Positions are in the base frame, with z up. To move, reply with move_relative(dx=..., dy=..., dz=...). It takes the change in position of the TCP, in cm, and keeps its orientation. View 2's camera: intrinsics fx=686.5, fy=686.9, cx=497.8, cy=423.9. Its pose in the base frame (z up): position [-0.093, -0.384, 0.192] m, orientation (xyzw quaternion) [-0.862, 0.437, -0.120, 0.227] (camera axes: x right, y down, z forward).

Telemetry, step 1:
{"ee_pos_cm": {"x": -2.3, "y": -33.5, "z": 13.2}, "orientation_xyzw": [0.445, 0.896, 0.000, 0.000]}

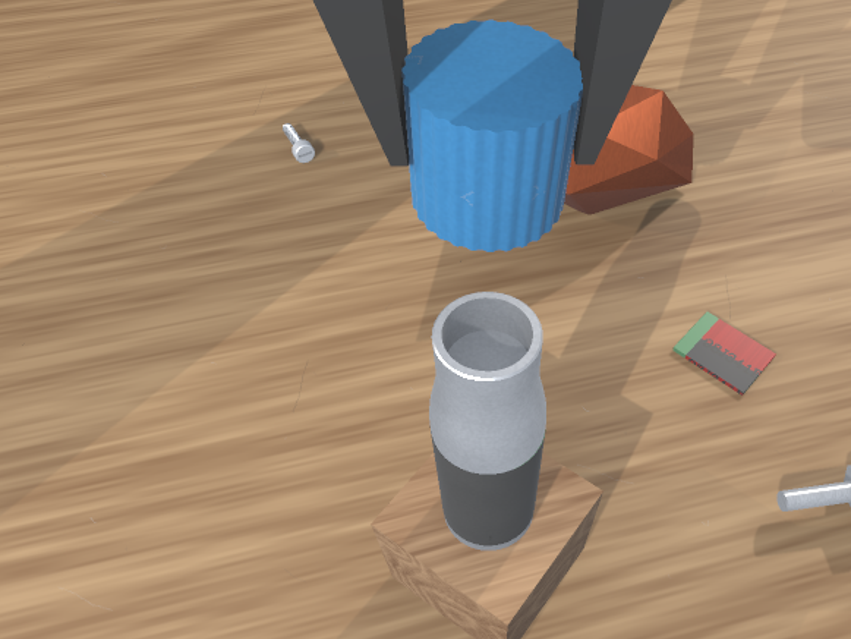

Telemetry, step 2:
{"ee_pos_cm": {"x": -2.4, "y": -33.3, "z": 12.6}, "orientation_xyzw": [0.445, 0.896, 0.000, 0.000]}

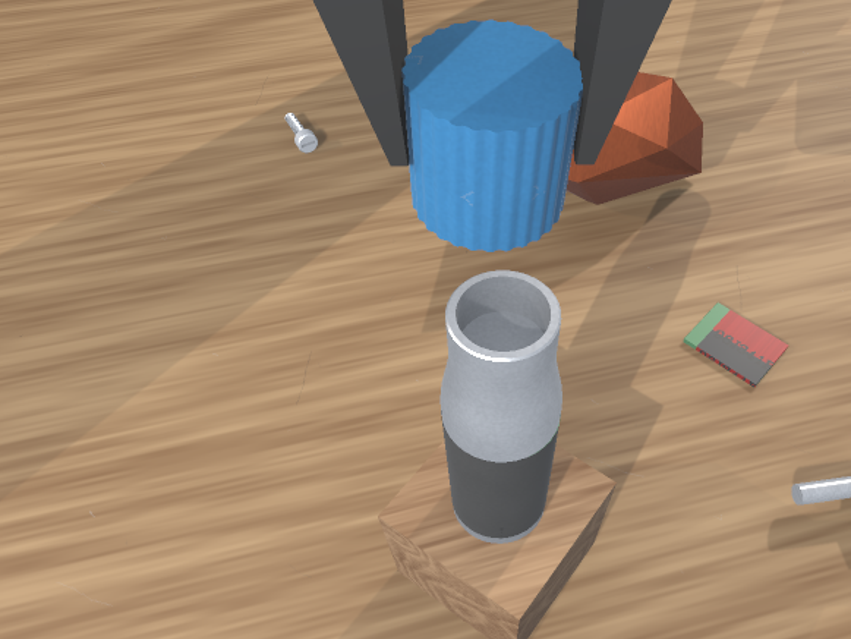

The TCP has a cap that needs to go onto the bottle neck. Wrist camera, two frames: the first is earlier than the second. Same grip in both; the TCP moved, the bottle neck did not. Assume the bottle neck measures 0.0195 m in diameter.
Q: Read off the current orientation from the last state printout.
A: [0.445, 0.896, 0.000, 0.000]
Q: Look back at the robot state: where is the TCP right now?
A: {"x": -2.4, "y": -33.3, "z": 12.6}
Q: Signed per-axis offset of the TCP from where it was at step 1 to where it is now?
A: {"x": -0.1, "y": 0.2, "z": -0.6}
